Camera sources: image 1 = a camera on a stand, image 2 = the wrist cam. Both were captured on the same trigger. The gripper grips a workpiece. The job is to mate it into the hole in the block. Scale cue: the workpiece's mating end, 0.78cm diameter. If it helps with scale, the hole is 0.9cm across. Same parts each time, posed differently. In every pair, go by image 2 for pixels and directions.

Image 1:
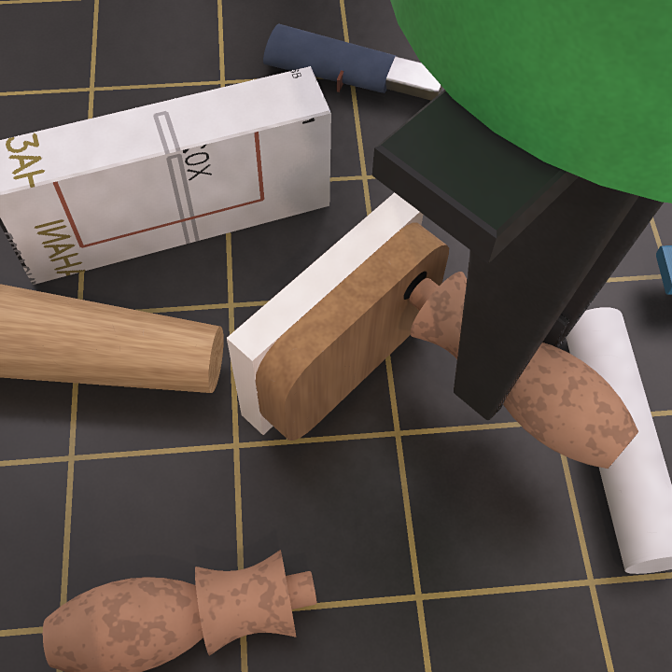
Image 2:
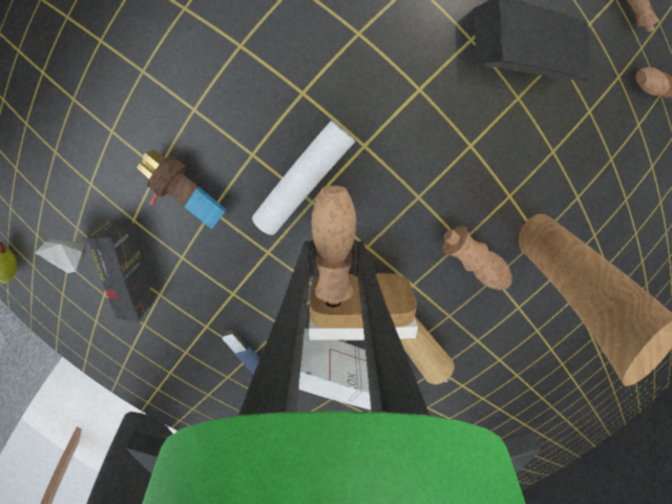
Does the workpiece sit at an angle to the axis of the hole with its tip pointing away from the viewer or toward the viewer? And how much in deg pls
away, 0.4°
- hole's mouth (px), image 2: x=333, y=302

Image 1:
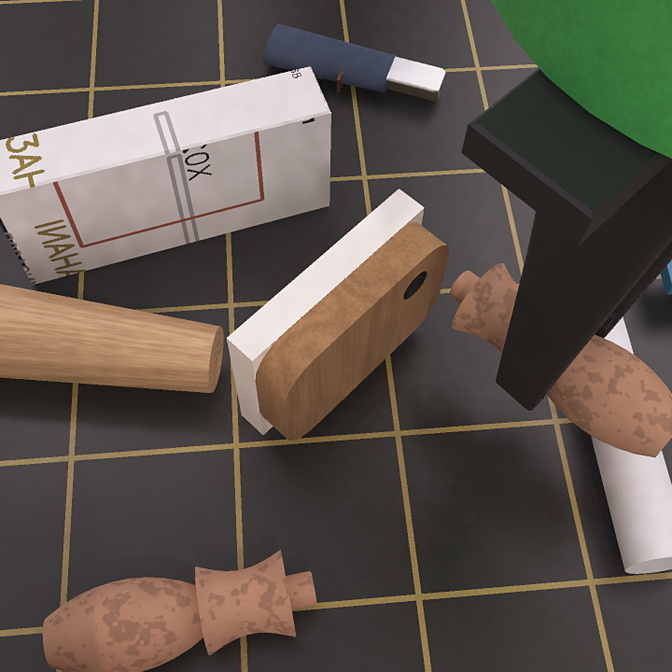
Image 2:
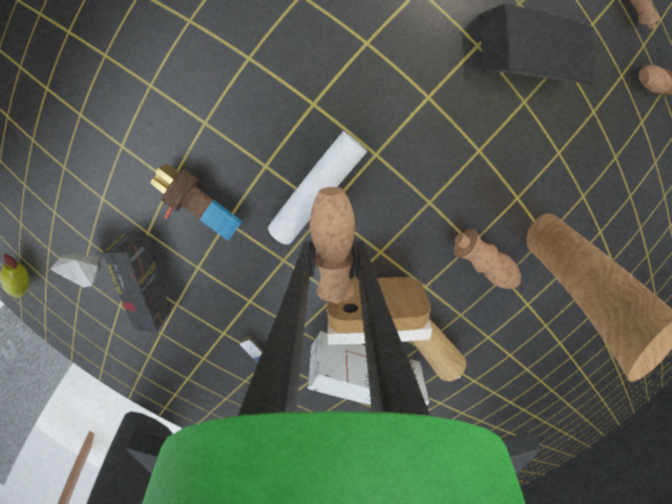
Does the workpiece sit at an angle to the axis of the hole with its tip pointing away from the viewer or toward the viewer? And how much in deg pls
away, 2.0°
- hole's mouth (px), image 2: x=350, y=308

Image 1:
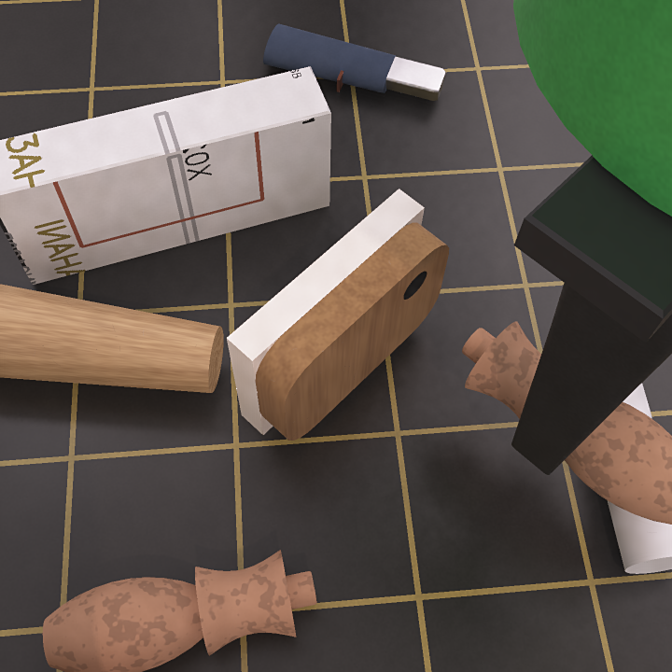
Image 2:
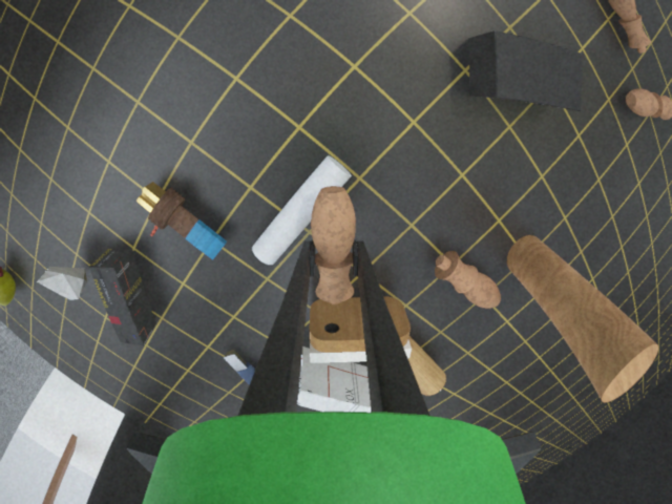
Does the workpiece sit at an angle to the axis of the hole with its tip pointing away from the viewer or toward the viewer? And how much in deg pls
away, 0.6°
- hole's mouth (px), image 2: x=331, y=328

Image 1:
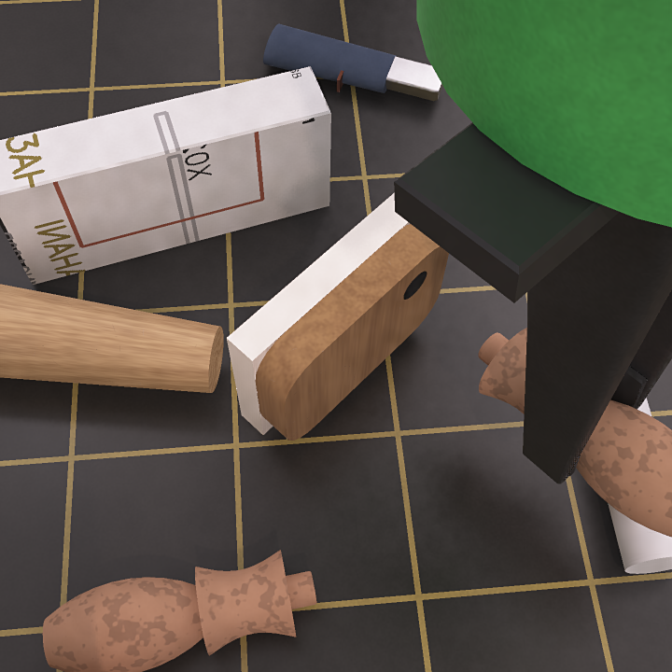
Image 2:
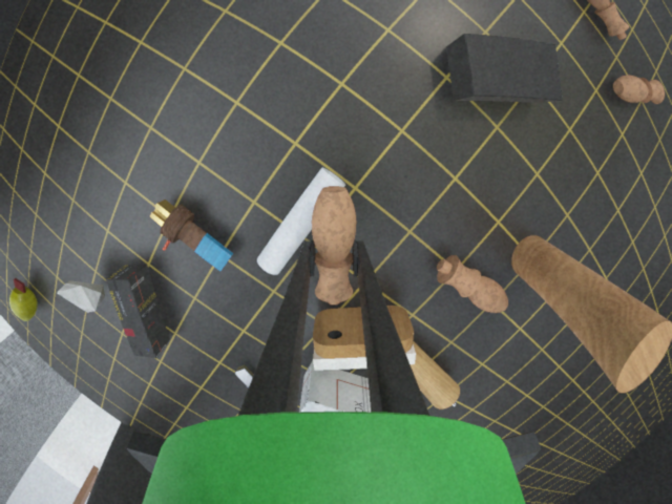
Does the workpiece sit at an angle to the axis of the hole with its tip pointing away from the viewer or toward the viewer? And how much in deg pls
away, 6.9°
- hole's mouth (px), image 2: x=334, y=334

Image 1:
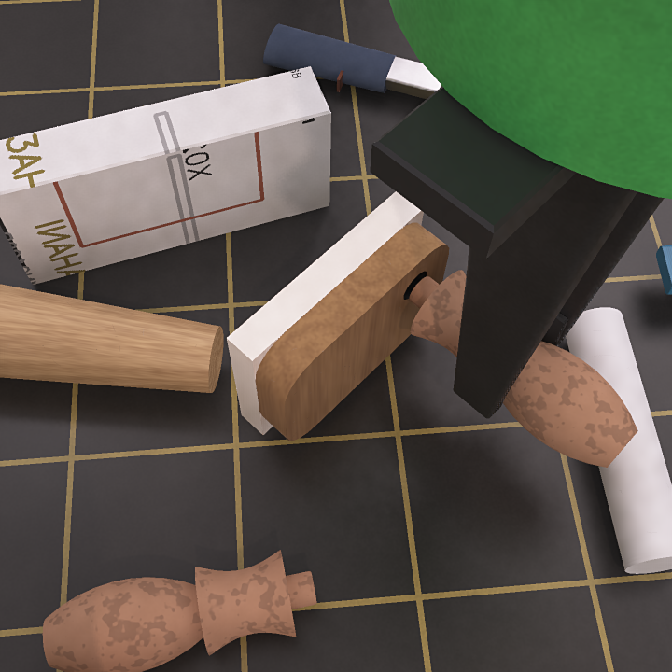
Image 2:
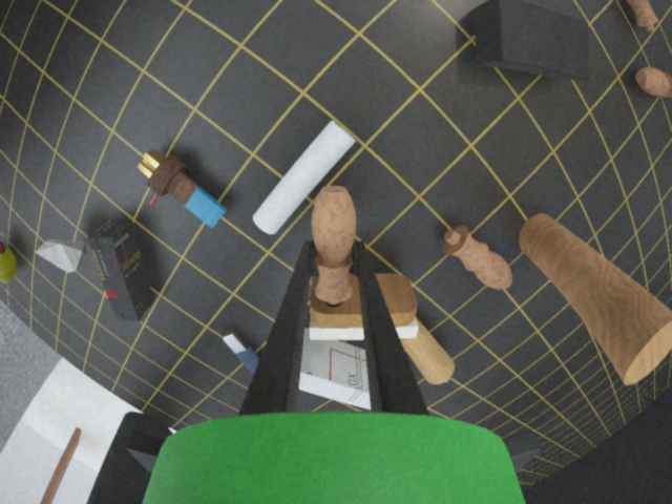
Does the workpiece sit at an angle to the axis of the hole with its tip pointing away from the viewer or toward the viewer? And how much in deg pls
0.0°
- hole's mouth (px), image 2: x=333, y=302
